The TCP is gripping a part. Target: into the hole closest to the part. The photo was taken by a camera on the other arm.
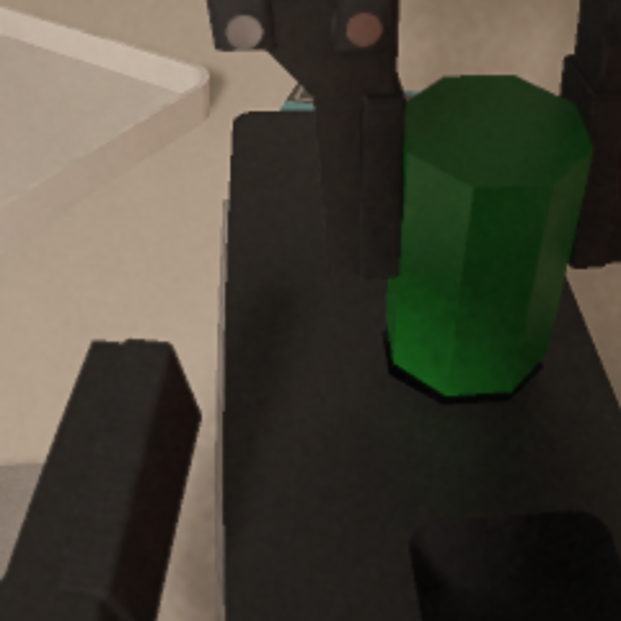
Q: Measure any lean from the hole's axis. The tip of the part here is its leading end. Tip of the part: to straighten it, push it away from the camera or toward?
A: Toward

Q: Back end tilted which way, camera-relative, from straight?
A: Toward the camera.

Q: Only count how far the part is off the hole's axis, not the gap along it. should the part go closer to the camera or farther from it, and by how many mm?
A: farther from the camera, 1.0 mm

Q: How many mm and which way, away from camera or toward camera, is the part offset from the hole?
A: 1.0 mm toward the camera.
